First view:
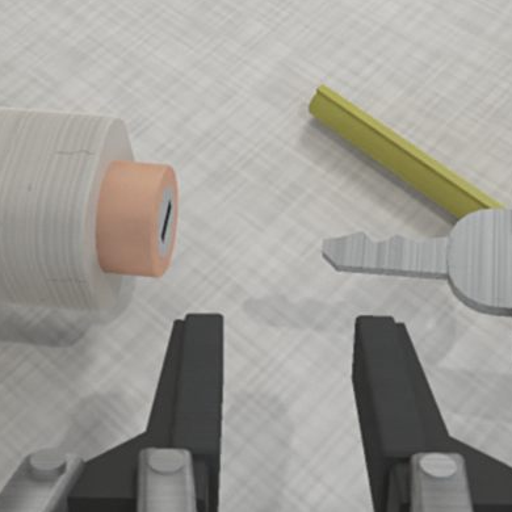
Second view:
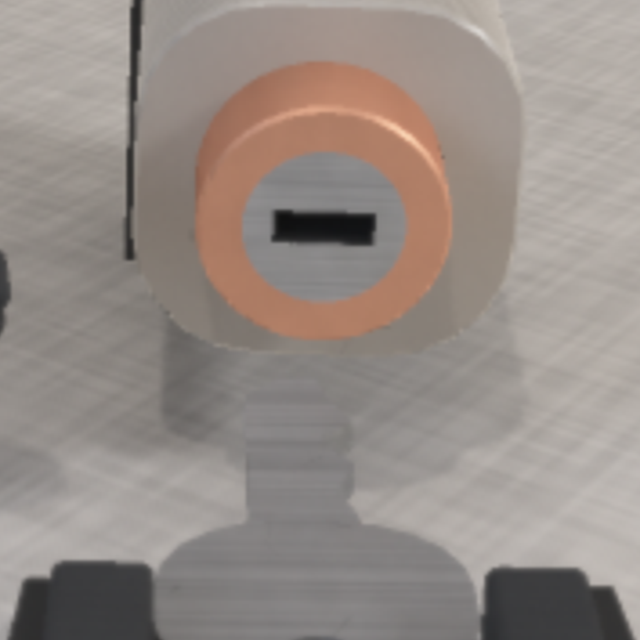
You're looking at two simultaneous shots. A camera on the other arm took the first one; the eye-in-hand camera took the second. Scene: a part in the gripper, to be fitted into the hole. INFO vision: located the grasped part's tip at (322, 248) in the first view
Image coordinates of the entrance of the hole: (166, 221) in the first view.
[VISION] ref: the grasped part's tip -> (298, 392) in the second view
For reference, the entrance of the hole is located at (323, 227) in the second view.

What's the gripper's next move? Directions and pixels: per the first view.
Move the part 2 mm toward the top of the picture and 2 mm to the far side. Then push it straight in.
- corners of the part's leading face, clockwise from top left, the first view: (323, 239), (323, 246), (322, 257), (321, 250)
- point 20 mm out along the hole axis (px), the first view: (267, 230)
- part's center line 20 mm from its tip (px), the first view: (431, 256)
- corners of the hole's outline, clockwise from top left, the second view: (273, 209), (376, 213), (374, 245), (271, 242)
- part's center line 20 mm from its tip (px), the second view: (307, 522)
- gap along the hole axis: 31 mm
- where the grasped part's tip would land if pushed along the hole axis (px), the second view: (288, 224)
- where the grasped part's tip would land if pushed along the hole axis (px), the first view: (162, 233)
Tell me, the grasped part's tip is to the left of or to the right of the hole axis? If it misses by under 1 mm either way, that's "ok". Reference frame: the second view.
left
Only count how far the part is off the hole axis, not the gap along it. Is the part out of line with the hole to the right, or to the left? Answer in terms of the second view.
left
